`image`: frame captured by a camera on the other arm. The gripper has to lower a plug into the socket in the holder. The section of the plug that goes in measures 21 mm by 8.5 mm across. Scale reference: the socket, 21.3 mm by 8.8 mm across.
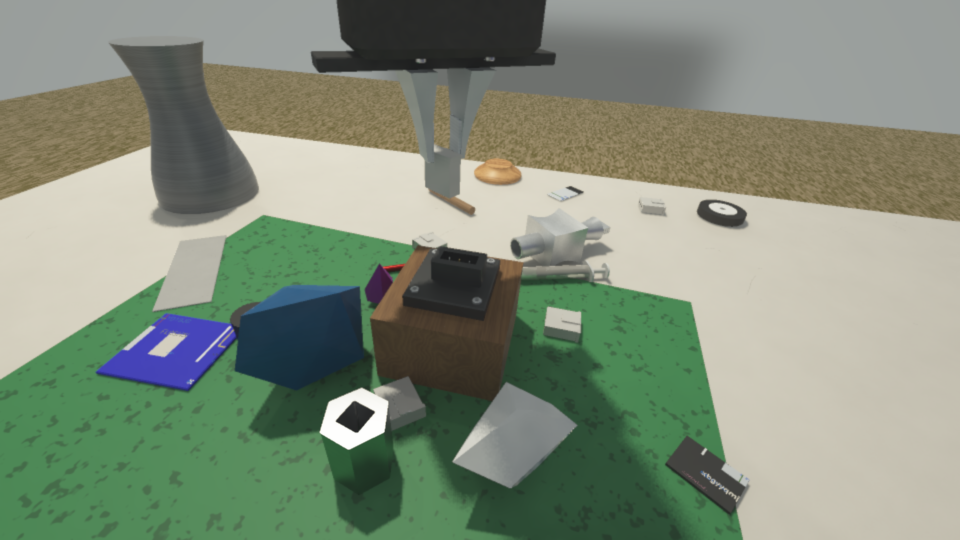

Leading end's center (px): (442, 191)
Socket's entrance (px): (459, 257)
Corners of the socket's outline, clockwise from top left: (443, 250), (479, 256), (475, 264), (439, 258)
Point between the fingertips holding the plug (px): (442, 157)
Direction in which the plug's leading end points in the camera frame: [-0.04, 0.82, 0.57]
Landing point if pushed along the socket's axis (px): (442, 234)
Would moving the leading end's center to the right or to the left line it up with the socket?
Right
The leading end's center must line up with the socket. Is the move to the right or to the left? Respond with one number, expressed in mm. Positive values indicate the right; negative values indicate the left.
10.7
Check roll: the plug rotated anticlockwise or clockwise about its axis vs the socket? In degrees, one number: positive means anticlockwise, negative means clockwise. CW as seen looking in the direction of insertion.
-30
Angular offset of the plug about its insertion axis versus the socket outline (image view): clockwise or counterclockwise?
clockwise
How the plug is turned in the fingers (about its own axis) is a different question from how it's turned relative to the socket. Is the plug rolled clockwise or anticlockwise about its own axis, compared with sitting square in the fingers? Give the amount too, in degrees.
22 degrees anticlockwise
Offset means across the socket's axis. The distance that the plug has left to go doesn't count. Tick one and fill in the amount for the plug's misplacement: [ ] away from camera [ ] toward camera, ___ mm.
Away from camera, 26.0 mm
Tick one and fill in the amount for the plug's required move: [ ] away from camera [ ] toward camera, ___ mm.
Toward camera, 26.0 mm
